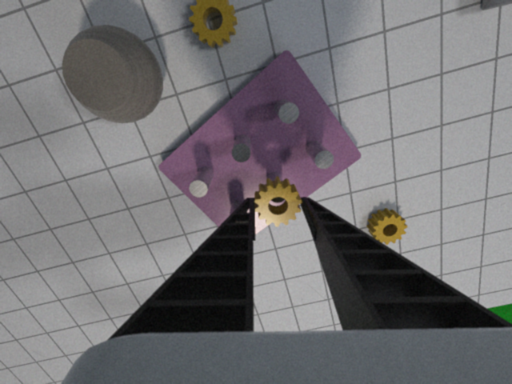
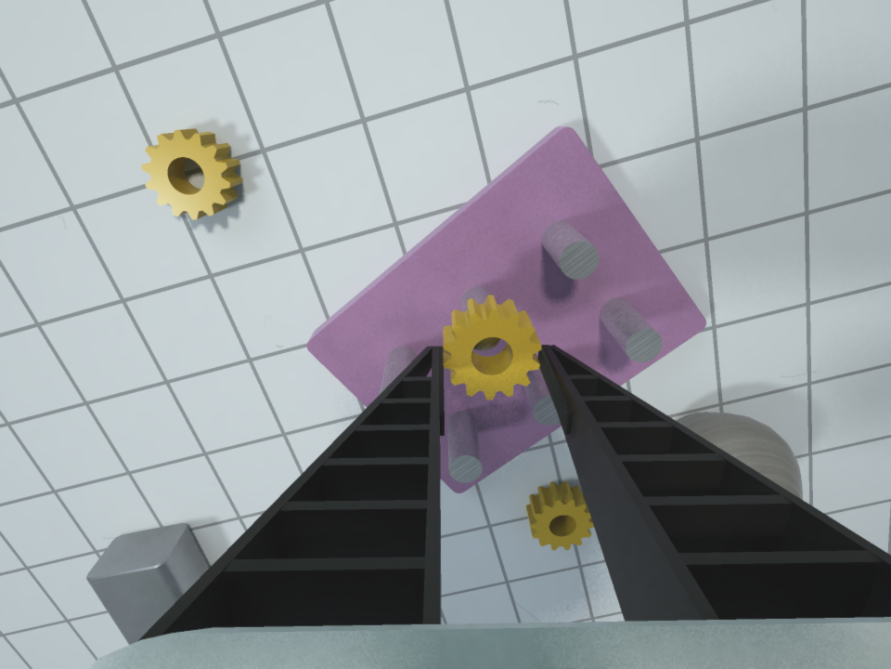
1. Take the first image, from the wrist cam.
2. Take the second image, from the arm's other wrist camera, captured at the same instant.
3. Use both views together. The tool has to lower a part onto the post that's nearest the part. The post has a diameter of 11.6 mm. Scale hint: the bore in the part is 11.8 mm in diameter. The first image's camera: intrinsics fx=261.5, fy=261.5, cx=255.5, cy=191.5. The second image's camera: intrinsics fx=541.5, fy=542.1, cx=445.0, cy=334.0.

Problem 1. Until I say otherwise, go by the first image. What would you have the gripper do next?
Shift the part 1 mm right. Then guide it straight on.

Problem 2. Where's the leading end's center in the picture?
(276, 197)

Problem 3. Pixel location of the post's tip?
(277, 194)

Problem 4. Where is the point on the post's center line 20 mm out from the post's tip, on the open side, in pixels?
(280, 208)

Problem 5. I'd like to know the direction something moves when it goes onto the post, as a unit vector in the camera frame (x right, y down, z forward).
[-0.01, -0.39, 0.92]

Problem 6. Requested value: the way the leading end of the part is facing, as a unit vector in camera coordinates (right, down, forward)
[-0.01, -0.39, 0.92]

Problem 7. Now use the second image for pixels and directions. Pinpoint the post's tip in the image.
(483, 333)

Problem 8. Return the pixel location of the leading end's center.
(488, 338)

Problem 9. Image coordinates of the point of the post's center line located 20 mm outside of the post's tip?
(488, 361)

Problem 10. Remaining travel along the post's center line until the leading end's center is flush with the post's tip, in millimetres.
4 mm

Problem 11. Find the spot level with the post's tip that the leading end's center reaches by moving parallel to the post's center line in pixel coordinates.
(487, 333)

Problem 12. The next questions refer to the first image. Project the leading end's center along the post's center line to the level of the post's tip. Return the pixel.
(275, 194)

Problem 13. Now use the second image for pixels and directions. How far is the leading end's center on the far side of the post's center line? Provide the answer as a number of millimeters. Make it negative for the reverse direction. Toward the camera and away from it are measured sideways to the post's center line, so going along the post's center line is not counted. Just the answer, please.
0
